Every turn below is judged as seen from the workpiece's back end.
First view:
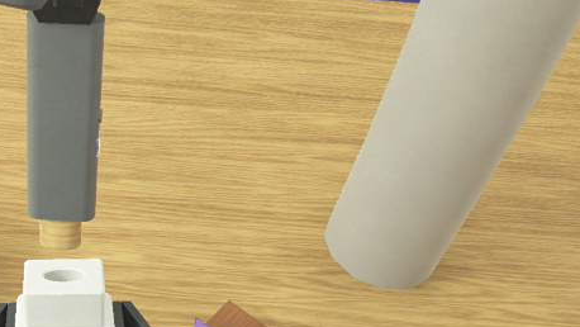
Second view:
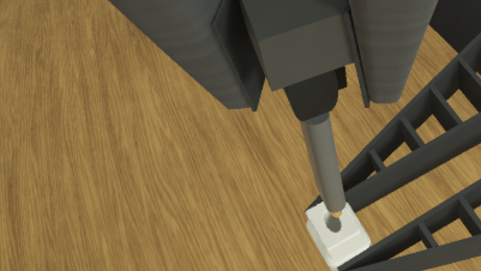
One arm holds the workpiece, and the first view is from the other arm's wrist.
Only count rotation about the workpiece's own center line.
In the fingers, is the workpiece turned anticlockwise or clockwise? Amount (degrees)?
anticlockwise, 28.7 degrees
